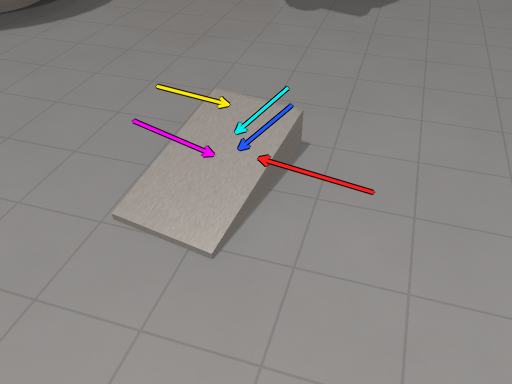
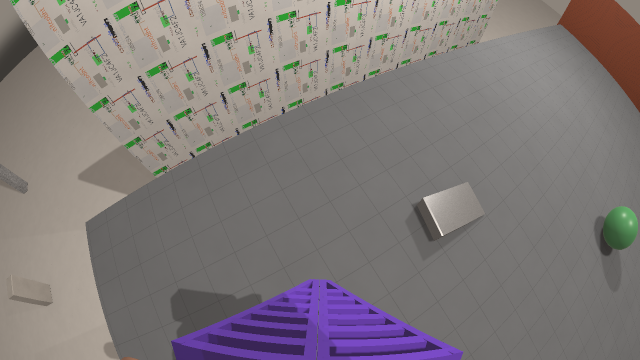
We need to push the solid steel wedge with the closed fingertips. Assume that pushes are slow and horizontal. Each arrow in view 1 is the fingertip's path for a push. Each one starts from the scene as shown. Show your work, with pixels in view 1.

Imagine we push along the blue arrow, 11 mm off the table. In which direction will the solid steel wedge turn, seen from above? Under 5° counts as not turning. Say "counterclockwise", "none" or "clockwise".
Center of mass: (226, 155)
Path: (291, 105) to (239, 148)
Looking along the push, its line passes 5 mm left of the center of mass.
Pushing on the left turns it clockwise.
Answer: clockwise

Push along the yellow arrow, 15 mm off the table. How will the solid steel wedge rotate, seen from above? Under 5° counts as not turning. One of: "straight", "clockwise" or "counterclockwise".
Center of mass: (226, 155)
Path: (157, 86) to (227, 104)
Looking along the push, its line passes 28 mm left of the center of mass.
Pushing on the left turns it clockwise.
Answer: clockwise
